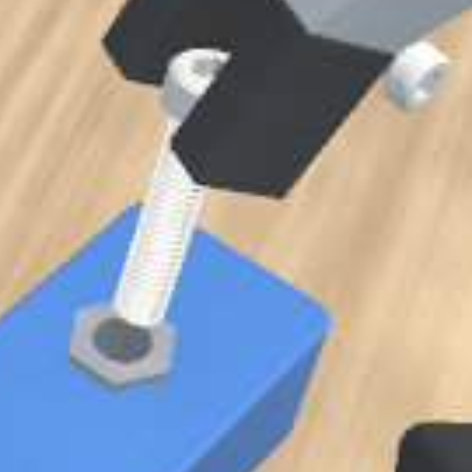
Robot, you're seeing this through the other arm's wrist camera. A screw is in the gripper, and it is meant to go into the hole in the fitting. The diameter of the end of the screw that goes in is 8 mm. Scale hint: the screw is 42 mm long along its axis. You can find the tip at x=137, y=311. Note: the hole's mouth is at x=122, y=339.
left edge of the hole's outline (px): x=93, y=333
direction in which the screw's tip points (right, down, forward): [-0.16, 0.70, 0.70]
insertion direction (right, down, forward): [-0.04, 0.58, 0.82]
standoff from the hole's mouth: 2.7 mm
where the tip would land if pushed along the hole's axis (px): x=135, y=323
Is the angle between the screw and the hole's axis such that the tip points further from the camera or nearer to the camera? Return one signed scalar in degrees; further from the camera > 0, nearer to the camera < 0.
-11
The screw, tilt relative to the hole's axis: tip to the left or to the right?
left
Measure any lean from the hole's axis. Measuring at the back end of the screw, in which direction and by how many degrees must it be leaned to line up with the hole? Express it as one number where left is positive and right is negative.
+4°
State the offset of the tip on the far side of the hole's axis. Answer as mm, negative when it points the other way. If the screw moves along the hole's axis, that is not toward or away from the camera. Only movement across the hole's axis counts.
+3.8
